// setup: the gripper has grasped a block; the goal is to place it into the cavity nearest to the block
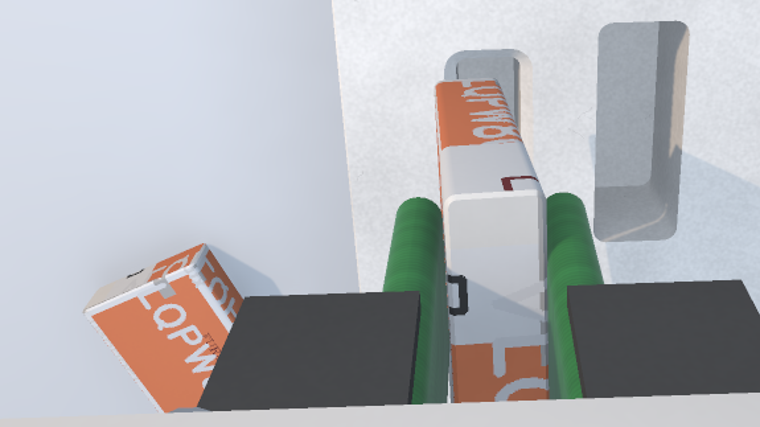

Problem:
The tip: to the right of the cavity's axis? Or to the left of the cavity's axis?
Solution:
Left

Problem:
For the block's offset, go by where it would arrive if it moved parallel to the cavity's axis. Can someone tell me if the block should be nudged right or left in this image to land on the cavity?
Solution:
It should be nudged right.

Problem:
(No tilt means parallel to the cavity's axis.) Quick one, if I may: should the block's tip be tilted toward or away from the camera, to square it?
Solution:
Toward

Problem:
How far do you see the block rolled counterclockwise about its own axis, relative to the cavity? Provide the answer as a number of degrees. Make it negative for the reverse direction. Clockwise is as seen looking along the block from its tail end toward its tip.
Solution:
0

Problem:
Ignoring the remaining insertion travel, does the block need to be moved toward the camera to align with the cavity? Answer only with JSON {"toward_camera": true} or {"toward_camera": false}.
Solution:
{"toward_camera": false}

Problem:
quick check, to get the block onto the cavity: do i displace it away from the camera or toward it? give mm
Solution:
away from the camera, 2 mm

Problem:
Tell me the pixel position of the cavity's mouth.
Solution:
(490, 142)

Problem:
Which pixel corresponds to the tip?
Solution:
(470, 167)

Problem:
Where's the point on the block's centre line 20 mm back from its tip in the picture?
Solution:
(479, 215)

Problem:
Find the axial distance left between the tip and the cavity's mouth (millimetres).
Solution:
15 mm

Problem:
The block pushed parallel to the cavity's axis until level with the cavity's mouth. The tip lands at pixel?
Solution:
(469, 130)
